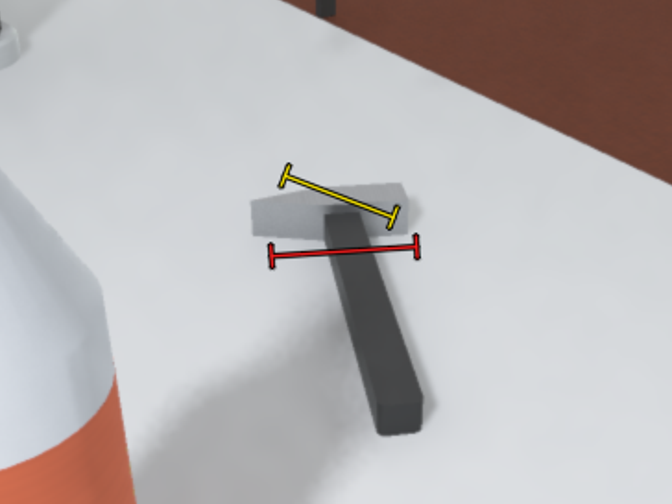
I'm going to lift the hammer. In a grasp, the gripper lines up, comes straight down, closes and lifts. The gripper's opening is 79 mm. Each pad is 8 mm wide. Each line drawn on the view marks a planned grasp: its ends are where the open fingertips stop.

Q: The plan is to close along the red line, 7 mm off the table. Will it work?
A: Yes
